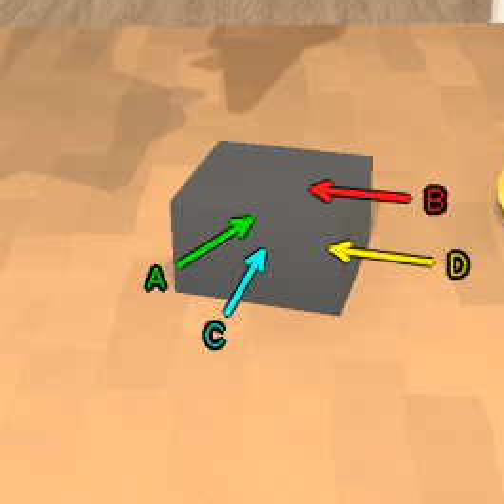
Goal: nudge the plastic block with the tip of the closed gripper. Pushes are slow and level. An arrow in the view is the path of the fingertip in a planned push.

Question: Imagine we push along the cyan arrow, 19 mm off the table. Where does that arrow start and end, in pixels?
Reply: From (227, 312) to (262, 252)

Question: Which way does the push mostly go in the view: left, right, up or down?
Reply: up

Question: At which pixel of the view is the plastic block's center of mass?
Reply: (276, 222)

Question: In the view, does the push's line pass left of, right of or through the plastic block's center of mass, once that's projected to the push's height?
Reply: Through it

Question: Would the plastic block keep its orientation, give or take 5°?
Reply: Yes.
